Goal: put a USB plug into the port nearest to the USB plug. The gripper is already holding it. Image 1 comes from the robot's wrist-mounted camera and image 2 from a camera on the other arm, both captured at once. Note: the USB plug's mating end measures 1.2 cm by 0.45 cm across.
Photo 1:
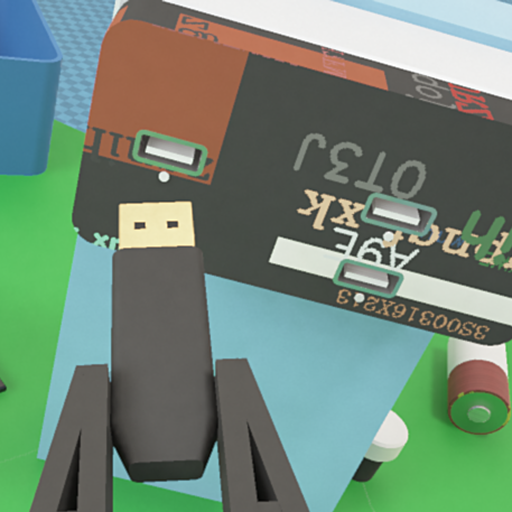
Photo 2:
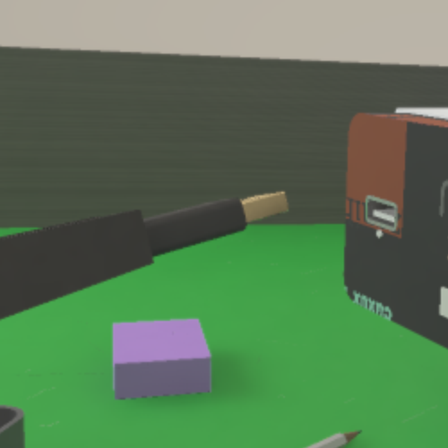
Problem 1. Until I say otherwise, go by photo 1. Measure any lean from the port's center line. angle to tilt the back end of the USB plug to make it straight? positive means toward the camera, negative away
+8°
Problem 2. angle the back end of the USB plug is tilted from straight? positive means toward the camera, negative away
-8°
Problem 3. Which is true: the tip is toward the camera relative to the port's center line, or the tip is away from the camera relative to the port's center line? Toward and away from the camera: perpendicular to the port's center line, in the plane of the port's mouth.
Toward
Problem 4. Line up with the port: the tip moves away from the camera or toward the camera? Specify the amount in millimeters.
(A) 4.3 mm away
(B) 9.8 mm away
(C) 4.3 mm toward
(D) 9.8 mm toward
A
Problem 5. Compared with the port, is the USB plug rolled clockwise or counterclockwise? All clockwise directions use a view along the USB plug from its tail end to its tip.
Counterclockwise
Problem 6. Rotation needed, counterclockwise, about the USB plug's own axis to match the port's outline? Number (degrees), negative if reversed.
-13
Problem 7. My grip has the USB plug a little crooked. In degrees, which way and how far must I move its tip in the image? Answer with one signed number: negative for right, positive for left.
-11°
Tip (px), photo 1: (155,212)
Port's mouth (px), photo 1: (169,153)
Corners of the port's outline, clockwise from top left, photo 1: (141,133), (203,150), (197,172), (136,156)
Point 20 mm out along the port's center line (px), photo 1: (156,203)
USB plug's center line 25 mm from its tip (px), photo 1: (160,323)
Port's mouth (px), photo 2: (381,212)
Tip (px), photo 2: (272,203)
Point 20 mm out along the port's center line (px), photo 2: (310,218)
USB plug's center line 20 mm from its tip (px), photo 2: (197,224)
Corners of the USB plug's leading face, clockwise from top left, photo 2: (255,196), (285,191), (289,210), (259,214)
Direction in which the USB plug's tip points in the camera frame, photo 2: [0.68, -0.22, 0.70]
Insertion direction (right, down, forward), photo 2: [0.81, -0.06, 0.58]
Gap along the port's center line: 30.1 mm
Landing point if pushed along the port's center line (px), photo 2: (382,196)
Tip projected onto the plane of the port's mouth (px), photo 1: (176,134)
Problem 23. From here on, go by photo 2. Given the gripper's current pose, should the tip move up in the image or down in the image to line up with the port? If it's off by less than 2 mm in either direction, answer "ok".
Down
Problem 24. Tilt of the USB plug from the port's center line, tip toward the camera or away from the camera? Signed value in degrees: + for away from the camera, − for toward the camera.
9
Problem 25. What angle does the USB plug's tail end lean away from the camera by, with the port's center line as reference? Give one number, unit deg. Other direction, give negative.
-9
